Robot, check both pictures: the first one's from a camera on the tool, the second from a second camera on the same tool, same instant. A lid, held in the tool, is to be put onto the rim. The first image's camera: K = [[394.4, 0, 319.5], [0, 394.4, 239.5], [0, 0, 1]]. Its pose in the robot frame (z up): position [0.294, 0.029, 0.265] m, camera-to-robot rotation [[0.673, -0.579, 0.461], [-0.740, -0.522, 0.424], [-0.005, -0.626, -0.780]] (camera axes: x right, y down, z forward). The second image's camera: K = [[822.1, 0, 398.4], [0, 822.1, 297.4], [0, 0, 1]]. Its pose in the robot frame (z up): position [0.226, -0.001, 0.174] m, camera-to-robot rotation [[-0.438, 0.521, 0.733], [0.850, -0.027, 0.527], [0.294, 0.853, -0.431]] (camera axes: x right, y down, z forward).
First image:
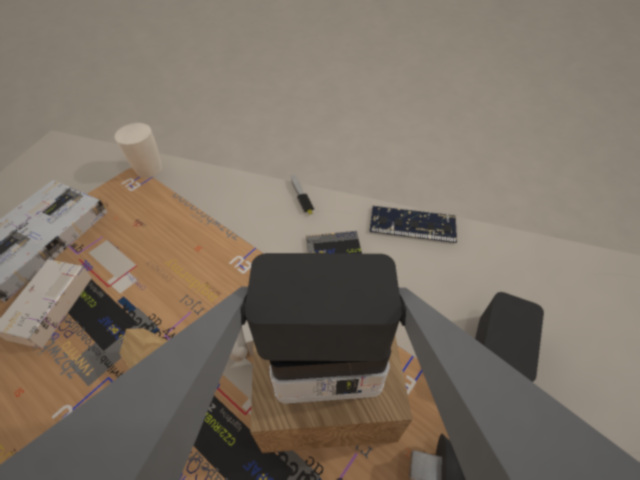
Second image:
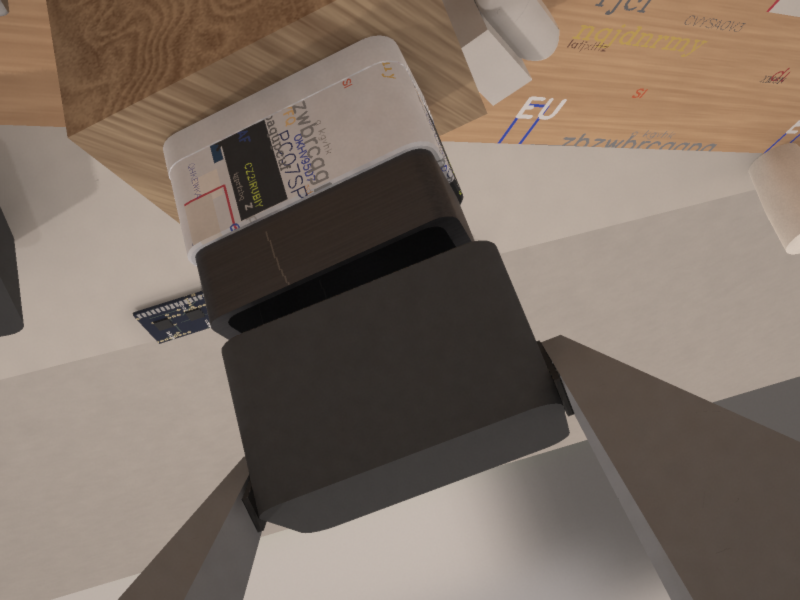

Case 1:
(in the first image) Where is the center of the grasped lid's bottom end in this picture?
(323, 326)
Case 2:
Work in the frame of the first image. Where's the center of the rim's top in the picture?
(328, 333)
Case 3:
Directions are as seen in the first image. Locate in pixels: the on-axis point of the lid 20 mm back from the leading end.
(323, 304)
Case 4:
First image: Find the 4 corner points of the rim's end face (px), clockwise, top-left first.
(269, 309), (382, 302), (393, 359), (268, 368)
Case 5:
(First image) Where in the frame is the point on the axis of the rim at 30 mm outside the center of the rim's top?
(329, 300)
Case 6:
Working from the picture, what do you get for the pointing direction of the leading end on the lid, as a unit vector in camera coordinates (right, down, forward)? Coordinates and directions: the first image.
[0.00, 0.63, 0.78]
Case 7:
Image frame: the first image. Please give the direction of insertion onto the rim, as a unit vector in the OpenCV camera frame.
[0.00, 0.63, 0.78]
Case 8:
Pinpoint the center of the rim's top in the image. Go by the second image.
(351, 294)
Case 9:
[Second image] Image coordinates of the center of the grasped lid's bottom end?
(371, 318)
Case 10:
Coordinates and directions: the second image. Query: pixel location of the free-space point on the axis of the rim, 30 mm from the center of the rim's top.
(393, 427)
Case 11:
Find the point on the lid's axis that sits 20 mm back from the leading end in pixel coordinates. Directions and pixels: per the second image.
(400, 408)
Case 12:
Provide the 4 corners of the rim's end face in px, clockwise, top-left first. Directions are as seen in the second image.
(202, 324), (453, 210), (487, 267), (268, 363)
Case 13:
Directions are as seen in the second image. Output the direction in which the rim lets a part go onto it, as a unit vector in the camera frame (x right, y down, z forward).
[-0.29, -0.85, 0.43]
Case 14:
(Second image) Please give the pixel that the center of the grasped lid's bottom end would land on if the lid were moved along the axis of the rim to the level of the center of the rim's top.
(362, 290)
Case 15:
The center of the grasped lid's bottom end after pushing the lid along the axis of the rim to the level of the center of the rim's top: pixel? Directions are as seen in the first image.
(323, 333)
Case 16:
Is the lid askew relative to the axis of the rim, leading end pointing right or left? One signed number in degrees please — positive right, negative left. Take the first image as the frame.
0
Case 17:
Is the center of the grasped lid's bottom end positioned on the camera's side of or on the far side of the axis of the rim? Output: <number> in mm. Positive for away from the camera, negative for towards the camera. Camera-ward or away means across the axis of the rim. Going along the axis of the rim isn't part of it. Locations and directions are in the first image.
-0.2
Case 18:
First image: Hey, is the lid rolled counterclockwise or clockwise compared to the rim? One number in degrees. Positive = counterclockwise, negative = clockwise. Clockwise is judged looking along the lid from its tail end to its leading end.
-4
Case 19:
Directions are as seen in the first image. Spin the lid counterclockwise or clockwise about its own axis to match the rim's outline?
Counterclockwise
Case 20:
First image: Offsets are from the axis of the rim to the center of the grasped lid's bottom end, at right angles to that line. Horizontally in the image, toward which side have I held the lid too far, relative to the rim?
The left.
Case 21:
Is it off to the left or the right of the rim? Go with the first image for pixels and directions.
left
